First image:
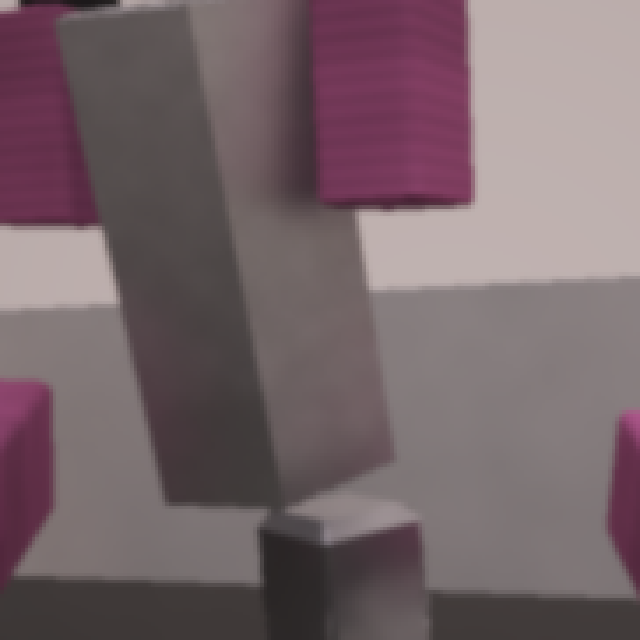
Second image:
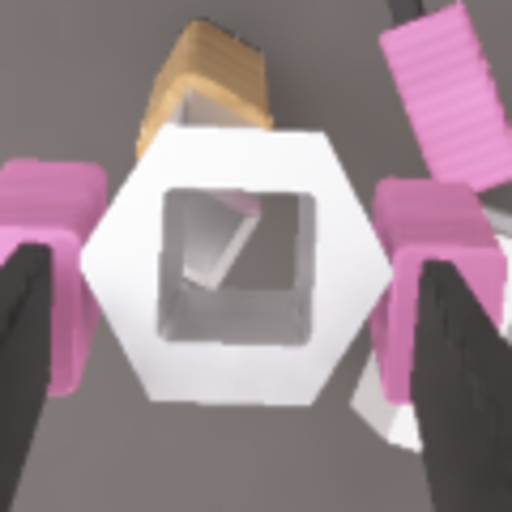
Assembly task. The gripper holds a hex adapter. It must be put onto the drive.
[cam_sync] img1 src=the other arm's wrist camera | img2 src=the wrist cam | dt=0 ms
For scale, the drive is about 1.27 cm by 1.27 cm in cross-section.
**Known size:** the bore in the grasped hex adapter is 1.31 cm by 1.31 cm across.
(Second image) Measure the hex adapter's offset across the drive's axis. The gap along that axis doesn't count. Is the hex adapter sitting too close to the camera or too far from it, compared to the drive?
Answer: Too close

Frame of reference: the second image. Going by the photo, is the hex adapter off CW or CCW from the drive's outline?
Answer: It's off 28° CCW.

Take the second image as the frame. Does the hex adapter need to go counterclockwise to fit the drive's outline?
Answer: No

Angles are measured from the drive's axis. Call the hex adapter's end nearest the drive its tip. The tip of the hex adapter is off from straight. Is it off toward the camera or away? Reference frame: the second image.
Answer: away

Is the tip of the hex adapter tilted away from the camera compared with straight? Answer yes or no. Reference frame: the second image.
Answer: yes

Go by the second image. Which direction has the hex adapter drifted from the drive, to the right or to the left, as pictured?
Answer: It has drifted to the right.
